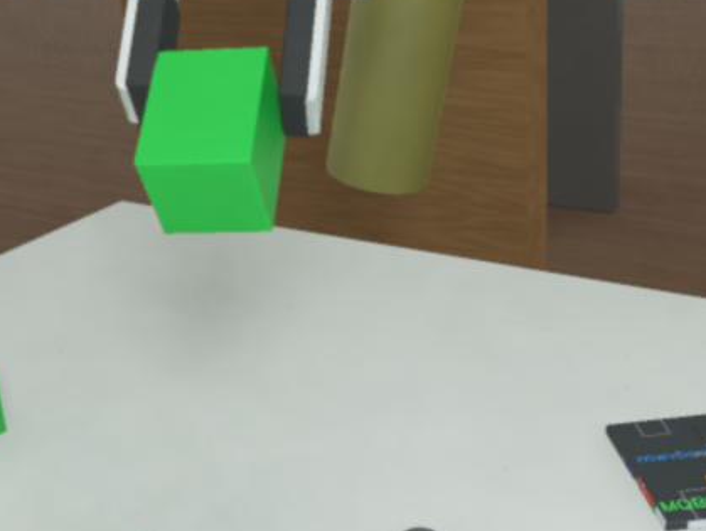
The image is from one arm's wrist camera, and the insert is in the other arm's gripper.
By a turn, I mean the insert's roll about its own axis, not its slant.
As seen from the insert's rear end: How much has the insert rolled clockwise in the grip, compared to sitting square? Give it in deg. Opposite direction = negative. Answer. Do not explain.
8
